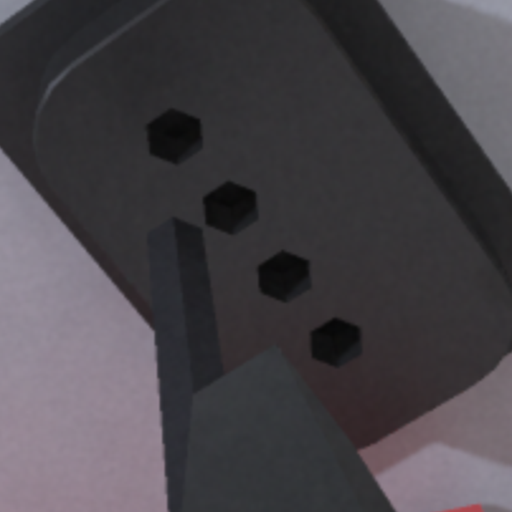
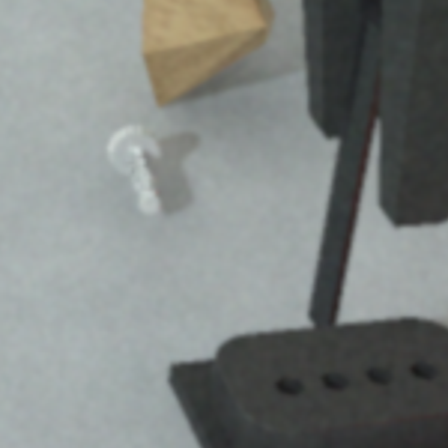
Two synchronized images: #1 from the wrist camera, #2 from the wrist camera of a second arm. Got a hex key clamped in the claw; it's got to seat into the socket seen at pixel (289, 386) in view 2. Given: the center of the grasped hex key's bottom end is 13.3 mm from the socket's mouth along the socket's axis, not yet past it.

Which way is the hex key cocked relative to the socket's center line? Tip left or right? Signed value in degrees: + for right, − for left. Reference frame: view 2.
+1

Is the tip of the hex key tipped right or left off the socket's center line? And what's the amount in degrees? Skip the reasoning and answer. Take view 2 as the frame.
right, 1°

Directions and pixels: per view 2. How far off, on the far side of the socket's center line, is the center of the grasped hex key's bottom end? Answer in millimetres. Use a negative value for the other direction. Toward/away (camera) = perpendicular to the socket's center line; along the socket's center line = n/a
-0.5

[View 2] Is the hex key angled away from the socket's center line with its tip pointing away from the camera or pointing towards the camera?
towards

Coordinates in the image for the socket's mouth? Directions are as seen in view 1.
(174, 136)

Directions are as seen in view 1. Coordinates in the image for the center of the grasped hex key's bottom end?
(175, 243)

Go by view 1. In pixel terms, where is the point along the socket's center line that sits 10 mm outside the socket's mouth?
(176, 189)

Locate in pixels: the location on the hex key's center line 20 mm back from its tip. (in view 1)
(191, 384)

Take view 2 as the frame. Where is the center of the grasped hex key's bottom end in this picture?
(321, 320)

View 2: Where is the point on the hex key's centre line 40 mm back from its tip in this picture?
(370, 64)

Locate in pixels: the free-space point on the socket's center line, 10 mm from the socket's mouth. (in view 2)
(300, 333)

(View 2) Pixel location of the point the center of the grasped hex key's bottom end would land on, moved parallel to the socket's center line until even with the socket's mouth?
(306, 392)

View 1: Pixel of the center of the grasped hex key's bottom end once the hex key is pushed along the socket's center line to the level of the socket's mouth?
(172, 169)

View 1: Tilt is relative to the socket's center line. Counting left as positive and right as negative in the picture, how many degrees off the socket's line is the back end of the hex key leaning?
-2°

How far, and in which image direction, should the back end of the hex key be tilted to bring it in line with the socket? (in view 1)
2° to the left

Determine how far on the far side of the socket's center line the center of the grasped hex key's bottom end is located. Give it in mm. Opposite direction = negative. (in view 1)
+2.7

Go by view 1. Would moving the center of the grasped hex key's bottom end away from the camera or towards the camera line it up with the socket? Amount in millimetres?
towards, 2.7 mm

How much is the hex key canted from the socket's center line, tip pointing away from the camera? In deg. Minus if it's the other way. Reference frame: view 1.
+1
